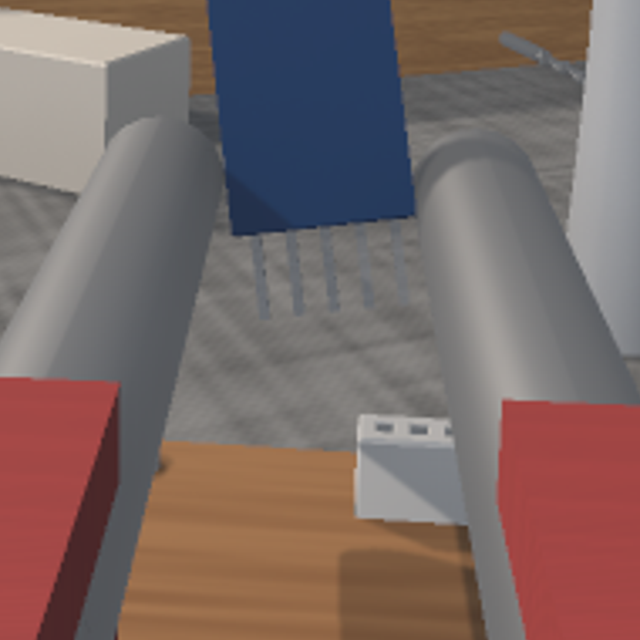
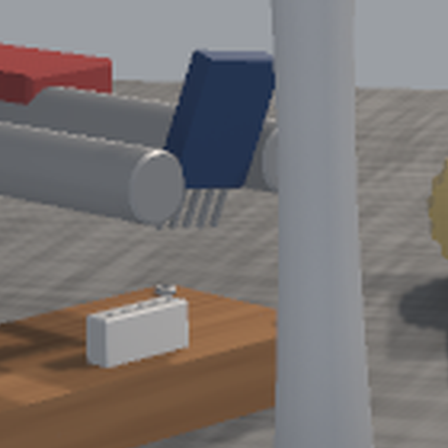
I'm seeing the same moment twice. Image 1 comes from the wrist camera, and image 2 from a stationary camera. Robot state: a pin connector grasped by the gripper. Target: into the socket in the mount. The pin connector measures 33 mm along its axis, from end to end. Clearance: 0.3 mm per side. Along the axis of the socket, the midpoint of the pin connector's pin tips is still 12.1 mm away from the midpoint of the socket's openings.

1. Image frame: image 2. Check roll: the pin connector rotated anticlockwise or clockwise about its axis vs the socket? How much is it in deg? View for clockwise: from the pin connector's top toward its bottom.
2° anticlockwise
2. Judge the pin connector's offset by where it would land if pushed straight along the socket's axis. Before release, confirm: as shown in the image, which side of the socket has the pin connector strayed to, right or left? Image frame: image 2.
Right
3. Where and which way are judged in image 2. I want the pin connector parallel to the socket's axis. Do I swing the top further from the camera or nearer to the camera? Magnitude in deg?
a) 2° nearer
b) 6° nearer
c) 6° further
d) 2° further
c
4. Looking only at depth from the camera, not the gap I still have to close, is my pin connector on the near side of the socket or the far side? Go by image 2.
It's on the far side.
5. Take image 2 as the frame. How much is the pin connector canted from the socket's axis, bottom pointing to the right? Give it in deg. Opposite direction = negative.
-18
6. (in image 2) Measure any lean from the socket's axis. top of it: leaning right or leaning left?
right
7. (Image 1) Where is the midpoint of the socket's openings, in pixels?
(454, 431)
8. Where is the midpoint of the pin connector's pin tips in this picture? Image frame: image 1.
(334, 311)
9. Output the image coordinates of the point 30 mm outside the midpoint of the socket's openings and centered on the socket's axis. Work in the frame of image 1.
(469, 143)
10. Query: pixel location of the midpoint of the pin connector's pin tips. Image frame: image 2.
(185, 227)
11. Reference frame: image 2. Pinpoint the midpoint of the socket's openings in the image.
(136, 307)
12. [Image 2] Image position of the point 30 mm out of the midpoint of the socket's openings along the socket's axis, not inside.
(131, 139)
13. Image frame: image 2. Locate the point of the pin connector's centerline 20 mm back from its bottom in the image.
(217, 124)
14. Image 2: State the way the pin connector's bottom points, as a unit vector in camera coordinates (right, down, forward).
[-0.26, 0.93, 0.26]
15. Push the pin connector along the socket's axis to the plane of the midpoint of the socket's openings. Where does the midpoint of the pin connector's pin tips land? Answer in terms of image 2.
(187, 294)
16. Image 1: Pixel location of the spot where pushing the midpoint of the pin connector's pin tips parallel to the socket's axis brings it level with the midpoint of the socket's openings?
(330, 425)
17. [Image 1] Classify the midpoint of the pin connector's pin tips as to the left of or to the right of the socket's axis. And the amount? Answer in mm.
12.5 mm left
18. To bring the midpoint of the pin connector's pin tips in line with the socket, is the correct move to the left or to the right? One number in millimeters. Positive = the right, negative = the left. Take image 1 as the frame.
12.5
